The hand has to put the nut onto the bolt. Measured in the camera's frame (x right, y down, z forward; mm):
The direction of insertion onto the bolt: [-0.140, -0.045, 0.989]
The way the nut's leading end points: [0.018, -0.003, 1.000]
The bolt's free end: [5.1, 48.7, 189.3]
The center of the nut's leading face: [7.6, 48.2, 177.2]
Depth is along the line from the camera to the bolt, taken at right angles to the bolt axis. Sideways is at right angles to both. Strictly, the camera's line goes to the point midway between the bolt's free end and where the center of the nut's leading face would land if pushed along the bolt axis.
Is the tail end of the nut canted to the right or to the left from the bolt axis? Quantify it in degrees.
Left, 6.7°
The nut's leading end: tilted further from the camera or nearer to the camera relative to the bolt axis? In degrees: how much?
Further, 6.6°
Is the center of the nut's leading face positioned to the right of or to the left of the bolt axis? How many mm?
Right, 1 mm
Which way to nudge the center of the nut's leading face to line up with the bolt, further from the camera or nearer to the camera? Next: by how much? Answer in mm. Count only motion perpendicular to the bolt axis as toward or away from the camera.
Further, 1 mm
